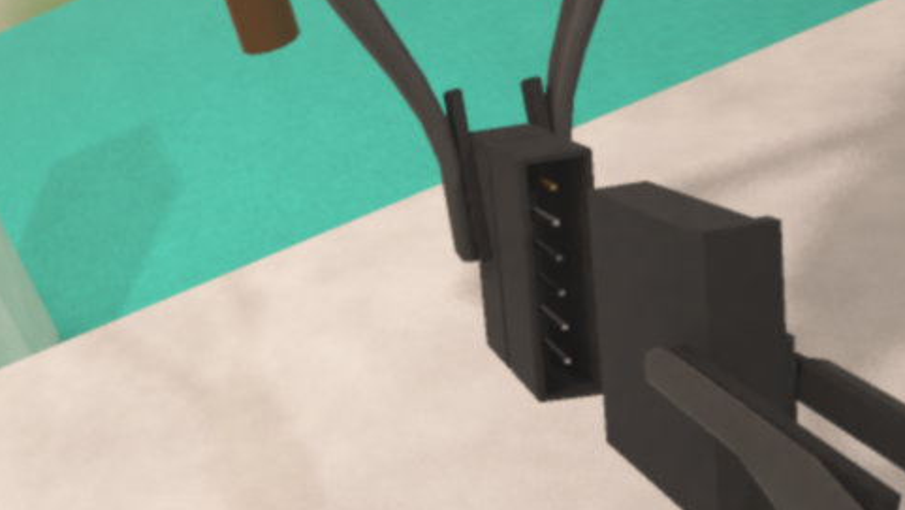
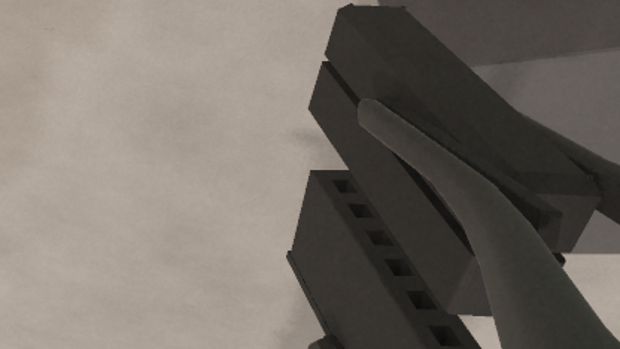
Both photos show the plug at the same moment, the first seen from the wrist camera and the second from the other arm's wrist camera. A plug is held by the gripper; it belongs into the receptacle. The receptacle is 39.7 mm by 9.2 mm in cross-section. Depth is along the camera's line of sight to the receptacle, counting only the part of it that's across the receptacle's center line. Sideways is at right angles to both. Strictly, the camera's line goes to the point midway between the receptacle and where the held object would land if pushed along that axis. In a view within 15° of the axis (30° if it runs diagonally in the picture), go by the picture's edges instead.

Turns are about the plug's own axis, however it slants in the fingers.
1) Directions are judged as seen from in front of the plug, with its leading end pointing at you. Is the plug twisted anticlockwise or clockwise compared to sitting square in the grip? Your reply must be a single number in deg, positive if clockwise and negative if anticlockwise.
11
